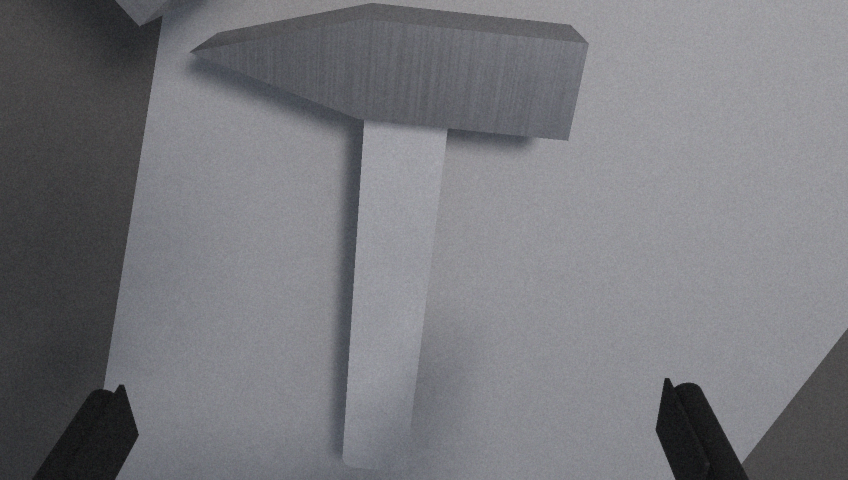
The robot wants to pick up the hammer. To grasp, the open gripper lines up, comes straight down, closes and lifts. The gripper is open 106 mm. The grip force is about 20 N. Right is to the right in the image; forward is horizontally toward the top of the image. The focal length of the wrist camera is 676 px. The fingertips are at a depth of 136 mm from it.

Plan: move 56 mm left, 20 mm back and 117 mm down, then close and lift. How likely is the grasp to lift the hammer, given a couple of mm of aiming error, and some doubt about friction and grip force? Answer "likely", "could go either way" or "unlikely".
unlikely

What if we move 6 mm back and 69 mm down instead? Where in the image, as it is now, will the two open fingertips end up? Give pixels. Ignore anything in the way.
(228, 265) and (586, 260)

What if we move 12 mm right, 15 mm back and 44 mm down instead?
(252, 343) and (648, 338)

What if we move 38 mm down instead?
(191, 305) and (614, 299)

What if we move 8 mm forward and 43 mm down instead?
(193, 268) and (613, 261)
